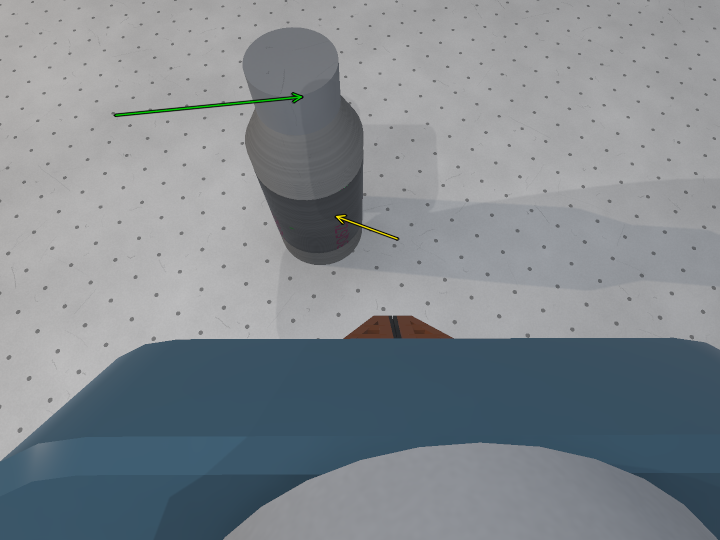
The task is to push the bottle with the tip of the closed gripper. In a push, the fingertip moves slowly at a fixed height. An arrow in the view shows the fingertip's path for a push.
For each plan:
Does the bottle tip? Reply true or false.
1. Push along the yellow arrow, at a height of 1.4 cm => false
